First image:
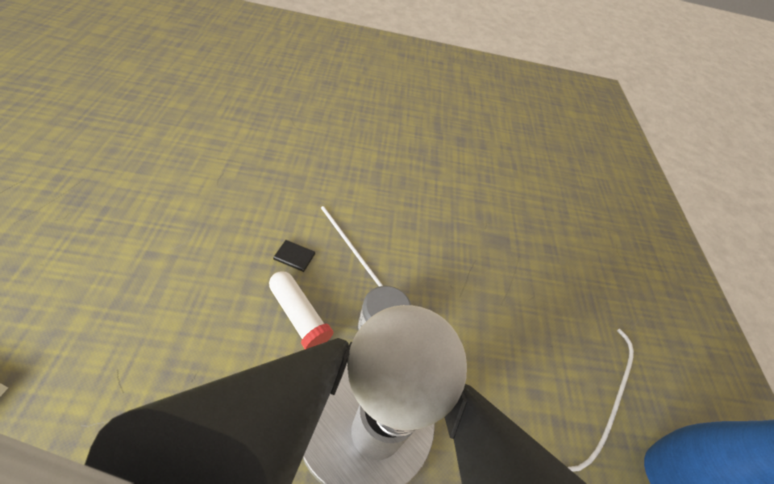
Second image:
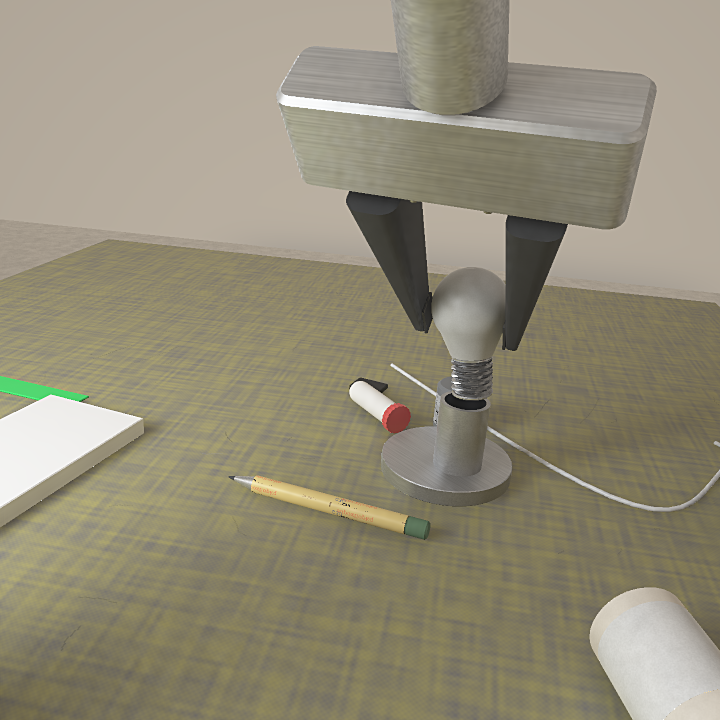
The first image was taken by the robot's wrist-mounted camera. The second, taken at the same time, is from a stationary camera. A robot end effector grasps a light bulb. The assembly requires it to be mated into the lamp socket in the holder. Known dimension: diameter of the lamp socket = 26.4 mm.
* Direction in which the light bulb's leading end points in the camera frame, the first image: [-0.04, 0.65, 0.76]
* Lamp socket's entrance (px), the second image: (465, 400)
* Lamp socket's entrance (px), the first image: (389, 410)
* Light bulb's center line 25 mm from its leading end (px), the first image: (401, 392)
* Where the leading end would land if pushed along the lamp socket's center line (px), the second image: (470, 402)
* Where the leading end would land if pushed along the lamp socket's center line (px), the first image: (396, 413)
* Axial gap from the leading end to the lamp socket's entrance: 6.2 mm
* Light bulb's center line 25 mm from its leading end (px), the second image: (471, 355)
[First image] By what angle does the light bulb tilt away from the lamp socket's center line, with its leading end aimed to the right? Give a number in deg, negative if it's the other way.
7
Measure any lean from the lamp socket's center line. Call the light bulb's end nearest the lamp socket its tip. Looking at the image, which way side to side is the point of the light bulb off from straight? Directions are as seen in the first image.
Right
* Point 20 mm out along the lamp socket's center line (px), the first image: (397, 398)
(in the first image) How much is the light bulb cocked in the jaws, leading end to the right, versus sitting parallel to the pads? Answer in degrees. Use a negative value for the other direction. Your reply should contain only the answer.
9
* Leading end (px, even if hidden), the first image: (398, 410)
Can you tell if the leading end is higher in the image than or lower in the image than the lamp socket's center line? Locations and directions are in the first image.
Lower
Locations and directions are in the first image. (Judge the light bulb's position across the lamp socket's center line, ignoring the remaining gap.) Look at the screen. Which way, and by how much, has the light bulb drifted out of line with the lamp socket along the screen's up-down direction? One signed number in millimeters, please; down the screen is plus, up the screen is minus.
+1.7 mm
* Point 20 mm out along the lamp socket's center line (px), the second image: (469, 371)
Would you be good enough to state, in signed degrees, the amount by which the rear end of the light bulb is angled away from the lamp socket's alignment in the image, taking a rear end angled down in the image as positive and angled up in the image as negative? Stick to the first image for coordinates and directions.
-3°
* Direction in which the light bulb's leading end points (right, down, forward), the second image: [0.06, 0.95, 0.32]
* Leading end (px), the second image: (472, 393)
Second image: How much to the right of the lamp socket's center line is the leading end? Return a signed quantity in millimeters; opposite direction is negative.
3.5
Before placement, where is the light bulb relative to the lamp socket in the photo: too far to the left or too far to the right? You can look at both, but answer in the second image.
It's too far to the right.
